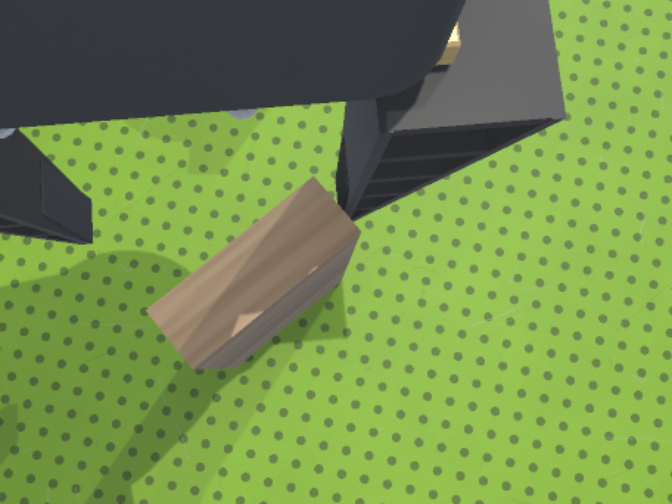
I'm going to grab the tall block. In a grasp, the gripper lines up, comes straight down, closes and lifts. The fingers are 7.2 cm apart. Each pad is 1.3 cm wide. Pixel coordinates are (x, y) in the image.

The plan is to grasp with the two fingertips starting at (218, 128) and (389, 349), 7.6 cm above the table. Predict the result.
It's held firmly, and lifts cleanly.
